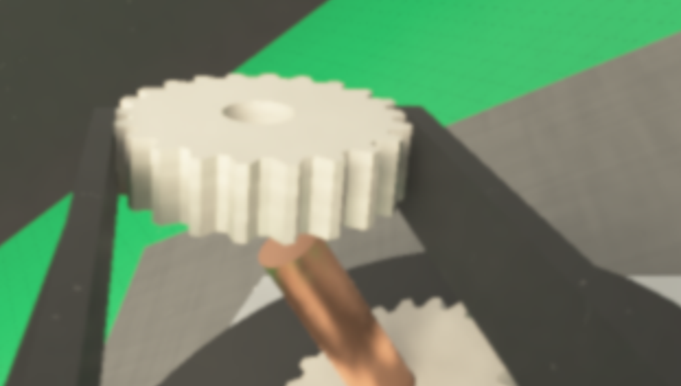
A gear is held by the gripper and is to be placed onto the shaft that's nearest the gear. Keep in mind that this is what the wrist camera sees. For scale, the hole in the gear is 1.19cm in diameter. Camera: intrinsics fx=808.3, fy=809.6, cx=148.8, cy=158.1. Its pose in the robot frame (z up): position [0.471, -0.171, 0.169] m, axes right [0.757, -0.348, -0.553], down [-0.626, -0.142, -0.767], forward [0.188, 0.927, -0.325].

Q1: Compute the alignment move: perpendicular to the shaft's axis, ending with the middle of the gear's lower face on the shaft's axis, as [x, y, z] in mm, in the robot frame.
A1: [-1.3, 1.3, 0.0]
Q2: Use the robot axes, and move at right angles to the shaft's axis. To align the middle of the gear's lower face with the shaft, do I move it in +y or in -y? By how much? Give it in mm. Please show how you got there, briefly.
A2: Move right ≈ -1.6 mm, along [0.96, -0.29, 0.00]
Move away from the camera ≈ 0.9 mm, along [0.29, 0.96, 0.00]
y: -1.6 × -0.29 + 0.9 × 0.96 = 1.3 mm
=> +y, 1.3 mm
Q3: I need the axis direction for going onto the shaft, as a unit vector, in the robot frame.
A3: [0.00, 0.00, -1.00]
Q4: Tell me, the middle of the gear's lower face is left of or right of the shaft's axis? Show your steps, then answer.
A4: Leading end at (256,179), shaft at (287,243)
Gap along the axis ≈ 13.8 mm
Pushed straight on, it lands at (297,240)
Its miss has a component of 9.6 px right
Scale that way ≈ 5.82 px/mm
Offset = 9.6 / 5.82 = 1.6 mm
=> right
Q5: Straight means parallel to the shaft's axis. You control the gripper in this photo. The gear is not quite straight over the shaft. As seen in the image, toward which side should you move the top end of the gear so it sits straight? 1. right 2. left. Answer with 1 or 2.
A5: 2
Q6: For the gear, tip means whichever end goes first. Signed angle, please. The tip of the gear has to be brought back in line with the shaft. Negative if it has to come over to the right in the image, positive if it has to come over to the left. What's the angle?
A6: -33°
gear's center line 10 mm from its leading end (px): (258,122)
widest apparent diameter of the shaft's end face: 67 px
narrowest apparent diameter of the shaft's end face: 33 px
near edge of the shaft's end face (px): (297,258)
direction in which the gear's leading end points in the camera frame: [0.01, 0.93, 0.36]
